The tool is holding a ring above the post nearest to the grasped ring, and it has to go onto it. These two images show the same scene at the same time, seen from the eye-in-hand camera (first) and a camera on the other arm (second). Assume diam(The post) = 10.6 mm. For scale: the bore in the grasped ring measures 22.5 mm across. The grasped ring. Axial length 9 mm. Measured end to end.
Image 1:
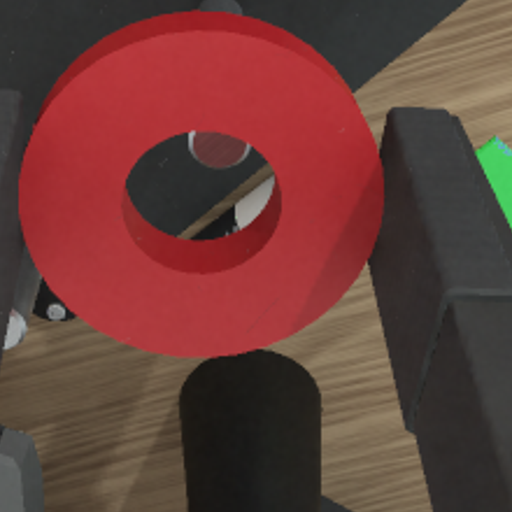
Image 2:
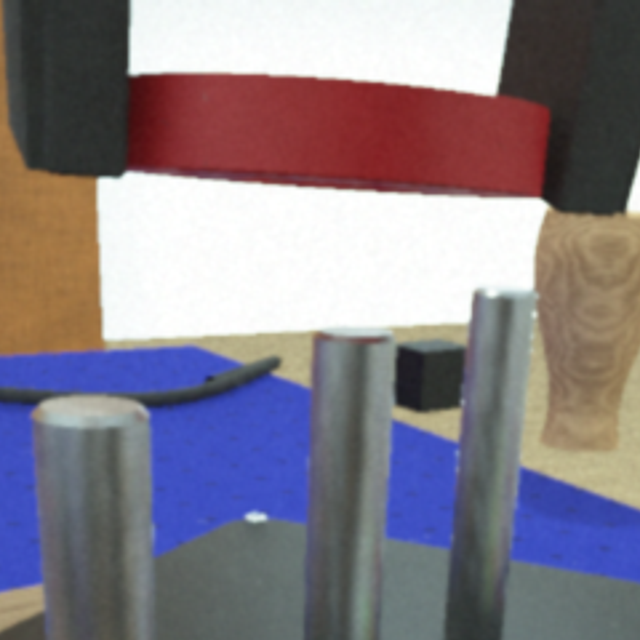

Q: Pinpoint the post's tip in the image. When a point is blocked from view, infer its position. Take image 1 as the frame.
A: (219, 143)
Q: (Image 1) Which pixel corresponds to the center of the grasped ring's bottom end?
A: (199, 174)
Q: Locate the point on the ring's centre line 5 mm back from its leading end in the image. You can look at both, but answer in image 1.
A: (200, 190)
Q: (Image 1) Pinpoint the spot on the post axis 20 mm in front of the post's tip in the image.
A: (219, 209)
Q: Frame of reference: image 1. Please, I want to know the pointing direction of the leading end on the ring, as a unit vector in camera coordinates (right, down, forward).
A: [-0.02, -0.33, 0.95]
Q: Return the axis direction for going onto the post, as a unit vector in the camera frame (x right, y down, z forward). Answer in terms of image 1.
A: [0.03, -0.39, 0.92]
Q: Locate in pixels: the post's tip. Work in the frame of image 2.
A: (354, 330)
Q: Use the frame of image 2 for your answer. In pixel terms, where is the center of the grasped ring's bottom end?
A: (326, 185)
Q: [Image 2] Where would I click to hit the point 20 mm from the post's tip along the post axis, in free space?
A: (361, 152)
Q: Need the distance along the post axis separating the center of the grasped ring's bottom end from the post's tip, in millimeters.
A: 16.1
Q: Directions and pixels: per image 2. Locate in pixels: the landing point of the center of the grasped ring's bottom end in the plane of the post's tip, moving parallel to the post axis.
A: (322, 326)
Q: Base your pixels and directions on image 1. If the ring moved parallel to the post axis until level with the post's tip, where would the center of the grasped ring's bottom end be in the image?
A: (201, 124)
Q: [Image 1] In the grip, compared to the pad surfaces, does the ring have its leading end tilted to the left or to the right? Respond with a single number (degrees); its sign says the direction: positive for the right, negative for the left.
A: 0
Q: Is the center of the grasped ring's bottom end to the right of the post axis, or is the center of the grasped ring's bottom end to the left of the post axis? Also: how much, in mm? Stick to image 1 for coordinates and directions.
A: 3.0 mm left
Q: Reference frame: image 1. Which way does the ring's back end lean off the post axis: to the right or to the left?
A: right
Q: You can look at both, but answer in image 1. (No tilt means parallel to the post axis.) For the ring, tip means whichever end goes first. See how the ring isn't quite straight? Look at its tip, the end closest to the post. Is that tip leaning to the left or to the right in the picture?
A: Left
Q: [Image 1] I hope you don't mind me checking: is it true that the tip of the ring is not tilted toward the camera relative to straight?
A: Yes
